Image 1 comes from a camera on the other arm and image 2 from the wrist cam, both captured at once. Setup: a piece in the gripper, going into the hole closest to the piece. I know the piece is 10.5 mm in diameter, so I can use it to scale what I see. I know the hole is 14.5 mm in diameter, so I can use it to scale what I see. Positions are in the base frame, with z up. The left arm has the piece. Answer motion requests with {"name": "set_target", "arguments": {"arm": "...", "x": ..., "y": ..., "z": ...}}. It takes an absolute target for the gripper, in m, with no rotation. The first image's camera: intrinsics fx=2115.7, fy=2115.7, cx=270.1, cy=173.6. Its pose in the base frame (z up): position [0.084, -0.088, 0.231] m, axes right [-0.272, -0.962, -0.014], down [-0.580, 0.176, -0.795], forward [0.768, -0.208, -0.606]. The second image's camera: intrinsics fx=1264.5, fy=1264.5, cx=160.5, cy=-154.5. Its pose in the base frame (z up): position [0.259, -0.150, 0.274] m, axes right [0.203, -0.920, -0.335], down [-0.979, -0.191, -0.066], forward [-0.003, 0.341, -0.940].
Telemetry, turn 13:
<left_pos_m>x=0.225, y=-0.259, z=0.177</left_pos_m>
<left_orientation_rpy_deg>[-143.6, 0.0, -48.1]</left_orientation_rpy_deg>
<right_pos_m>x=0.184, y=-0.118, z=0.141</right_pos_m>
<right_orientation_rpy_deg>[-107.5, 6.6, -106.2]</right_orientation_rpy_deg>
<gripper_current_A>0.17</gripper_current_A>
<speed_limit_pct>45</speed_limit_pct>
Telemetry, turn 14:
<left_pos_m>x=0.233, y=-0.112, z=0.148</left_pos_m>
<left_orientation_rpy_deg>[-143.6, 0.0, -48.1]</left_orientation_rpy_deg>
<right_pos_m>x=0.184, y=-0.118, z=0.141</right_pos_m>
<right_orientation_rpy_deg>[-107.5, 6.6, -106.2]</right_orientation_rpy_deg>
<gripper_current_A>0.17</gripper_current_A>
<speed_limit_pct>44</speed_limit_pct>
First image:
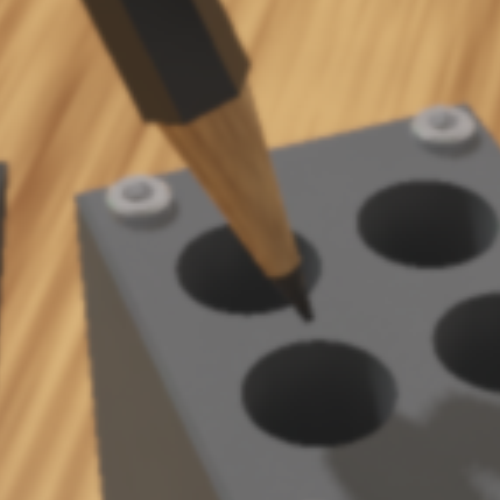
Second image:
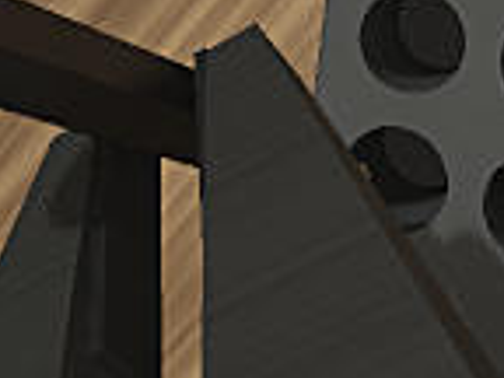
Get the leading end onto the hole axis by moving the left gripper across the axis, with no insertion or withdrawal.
{"name": "set_target", "arguments": {"arm": "left", "x": 0.232, "y": -0.113, "z": 0.148}}
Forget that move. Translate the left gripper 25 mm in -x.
{"name": "set_target", "arguments": {"arm": "left", "x": 0.208, "y": -0.112, "z": 0.148}}
